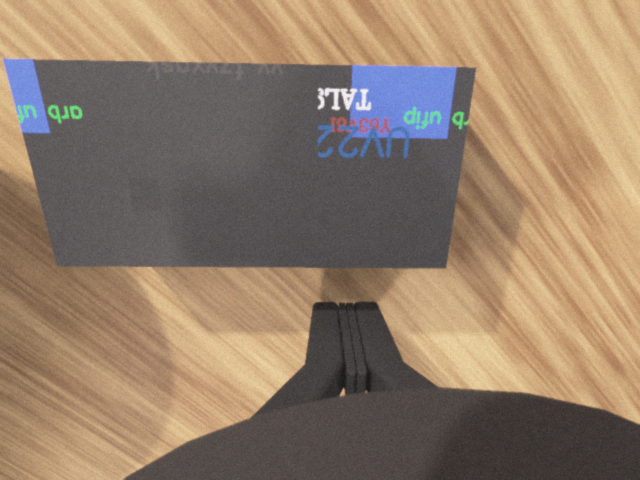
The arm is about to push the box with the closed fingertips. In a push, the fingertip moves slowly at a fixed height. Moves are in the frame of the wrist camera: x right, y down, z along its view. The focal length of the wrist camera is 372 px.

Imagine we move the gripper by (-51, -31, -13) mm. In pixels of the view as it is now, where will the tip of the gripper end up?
(160, 209)

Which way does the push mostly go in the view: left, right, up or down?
left

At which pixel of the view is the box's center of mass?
(257, 164)

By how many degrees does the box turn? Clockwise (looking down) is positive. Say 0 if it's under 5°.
15

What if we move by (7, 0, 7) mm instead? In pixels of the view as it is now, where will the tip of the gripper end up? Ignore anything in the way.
(364, 310)
